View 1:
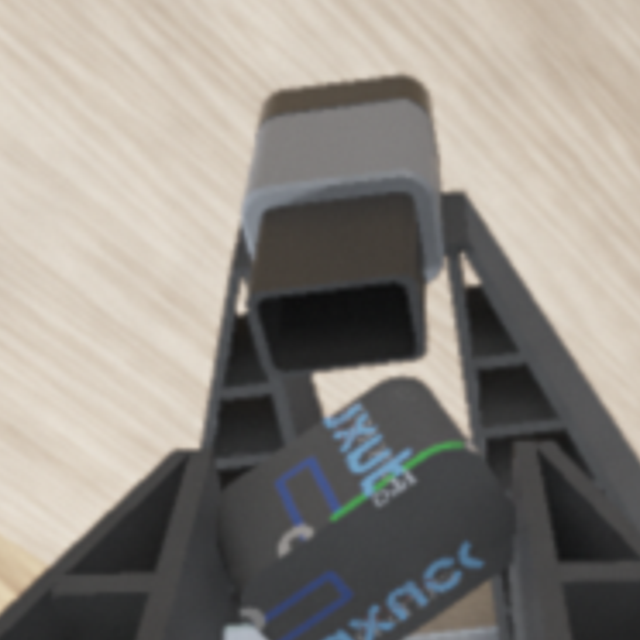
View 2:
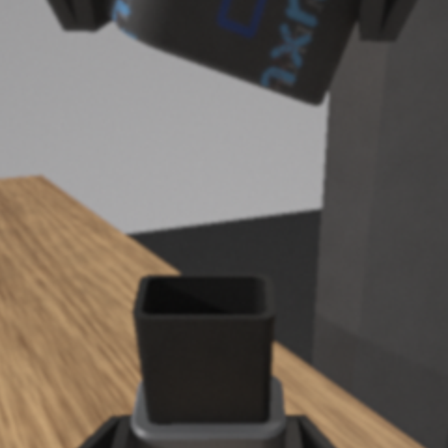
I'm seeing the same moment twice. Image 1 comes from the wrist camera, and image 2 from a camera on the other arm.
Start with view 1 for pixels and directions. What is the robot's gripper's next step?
Tilt the held lid's tail end 19.1° to the left and 8.4° away from the viewer, pivoting on its leading end. Roll it 19.5° clockwise, as seen from its tail end. Move the held lid 2 mm to the left and 2 mm away from the viewer. Then slide it straight on.

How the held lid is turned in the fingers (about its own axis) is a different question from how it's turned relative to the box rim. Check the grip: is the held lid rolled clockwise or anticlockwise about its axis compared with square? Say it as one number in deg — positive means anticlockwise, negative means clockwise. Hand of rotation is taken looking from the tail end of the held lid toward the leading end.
+28.1
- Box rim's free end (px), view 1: (338, 328)
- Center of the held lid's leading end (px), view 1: (345, 488)
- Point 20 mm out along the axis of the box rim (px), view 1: (330, 447)
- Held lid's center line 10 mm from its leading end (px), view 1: (382, 555)
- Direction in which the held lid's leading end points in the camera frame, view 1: [-0.39, -0.54, 0.74]
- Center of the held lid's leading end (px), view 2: (214, 56)
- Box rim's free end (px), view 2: (204, 295)
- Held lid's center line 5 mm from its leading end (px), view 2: (230, 2)
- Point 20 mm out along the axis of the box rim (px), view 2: (198, 137)
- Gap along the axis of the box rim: 28 mm
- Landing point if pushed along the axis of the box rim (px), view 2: (219, 290)
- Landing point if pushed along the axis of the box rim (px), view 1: (354, 316)

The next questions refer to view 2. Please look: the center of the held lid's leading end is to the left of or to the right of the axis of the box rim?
Right
